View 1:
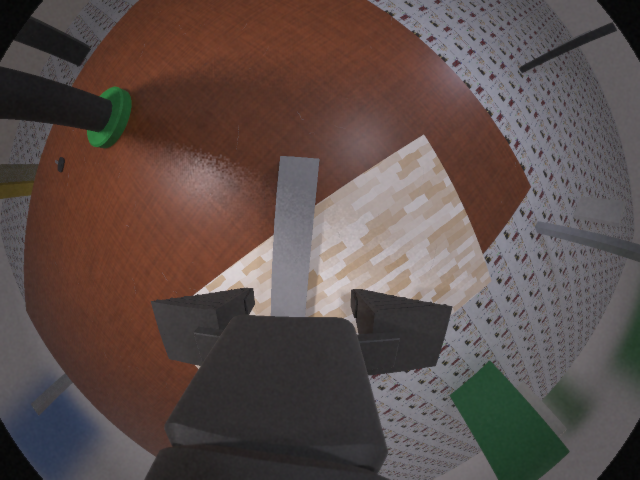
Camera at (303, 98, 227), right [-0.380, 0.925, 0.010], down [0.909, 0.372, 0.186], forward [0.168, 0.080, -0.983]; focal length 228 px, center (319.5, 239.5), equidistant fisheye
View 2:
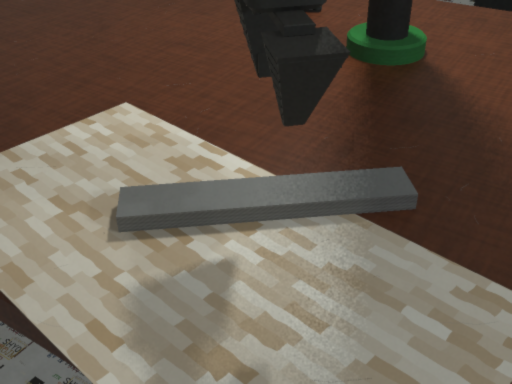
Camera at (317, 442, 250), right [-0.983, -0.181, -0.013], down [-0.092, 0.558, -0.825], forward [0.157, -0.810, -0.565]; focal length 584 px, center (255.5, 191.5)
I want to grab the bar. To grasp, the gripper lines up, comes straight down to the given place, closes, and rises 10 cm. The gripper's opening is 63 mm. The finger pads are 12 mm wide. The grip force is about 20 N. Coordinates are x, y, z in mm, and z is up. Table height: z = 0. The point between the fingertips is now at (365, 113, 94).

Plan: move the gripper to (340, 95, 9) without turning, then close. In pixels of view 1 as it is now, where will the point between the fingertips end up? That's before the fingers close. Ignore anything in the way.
(299, 231)

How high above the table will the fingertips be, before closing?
9 mm

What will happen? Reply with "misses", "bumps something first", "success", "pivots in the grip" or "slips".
success

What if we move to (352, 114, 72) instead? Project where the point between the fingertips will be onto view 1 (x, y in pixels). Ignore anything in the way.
(312, 270)

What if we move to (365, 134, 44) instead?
(328, 281)

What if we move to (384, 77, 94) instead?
(242, 301)

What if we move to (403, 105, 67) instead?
(278, 318)

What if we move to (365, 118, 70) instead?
(310, 286)

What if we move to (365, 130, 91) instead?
(326, 305)

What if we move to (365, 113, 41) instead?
(305, 271)

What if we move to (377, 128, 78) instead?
(316, 309)
